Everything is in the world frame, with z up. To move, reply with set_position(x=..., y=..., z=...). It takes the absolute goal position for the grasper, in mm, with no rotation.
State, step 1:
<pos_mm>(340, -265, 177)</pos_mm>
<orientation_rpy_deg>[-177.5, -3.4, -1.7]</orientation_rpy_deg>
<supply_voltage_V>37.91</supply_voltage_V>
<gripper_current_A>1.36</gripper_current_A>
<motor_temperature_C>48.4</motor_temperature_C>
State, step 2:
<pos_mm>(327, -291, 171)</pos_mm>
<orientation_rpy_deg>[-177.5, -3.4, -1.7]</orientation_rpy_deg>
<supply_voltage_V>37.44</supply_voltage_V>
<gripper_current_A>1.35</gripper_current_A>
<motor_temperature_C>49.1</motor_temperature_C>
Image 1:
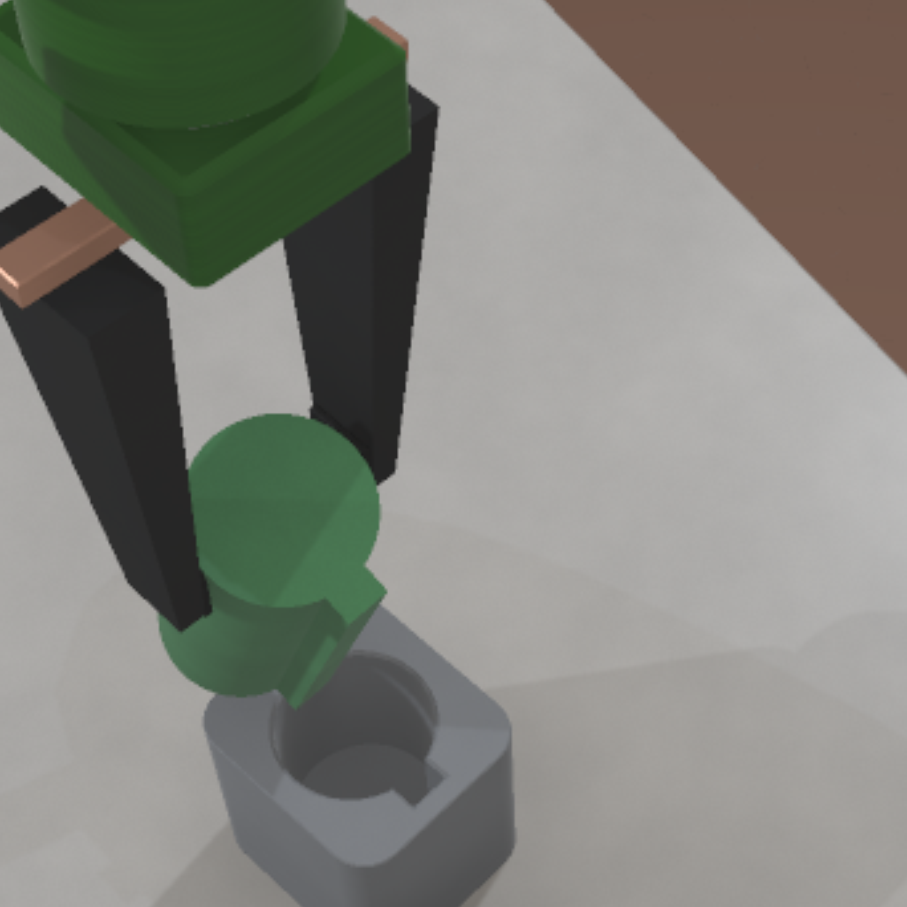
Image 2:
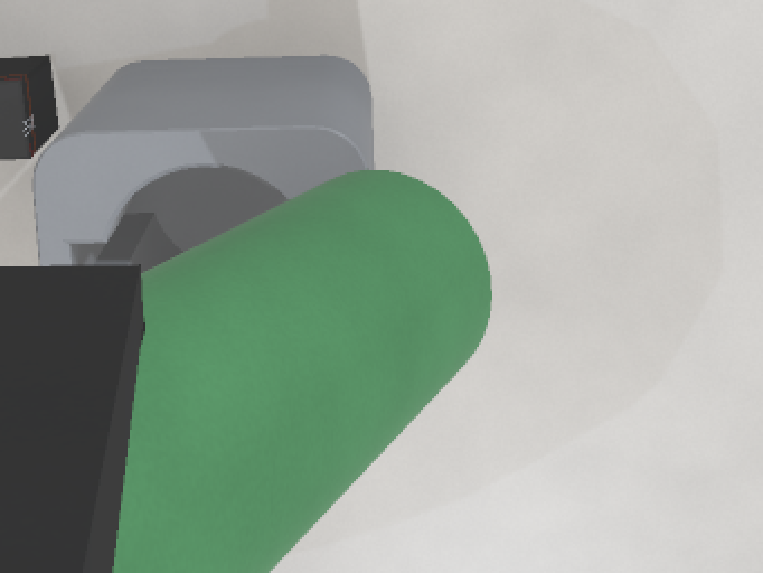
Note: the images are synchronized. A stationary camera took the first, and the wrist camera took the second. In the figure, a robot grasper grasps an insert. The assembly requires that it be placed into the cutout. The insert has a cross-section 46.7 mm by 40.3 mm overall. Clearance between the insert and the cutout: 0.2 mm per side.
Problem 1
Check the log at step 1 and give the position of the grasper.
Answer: (340, -265, 177)
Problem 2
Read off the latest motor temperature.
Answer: 49.1 C
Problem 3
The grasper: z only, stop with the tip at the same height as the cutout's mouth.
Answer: set_position(x=327, y=-291, z=152)
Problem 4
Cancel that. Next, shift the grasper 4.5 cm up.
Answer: set_position(x=327, y=-291, z=216)
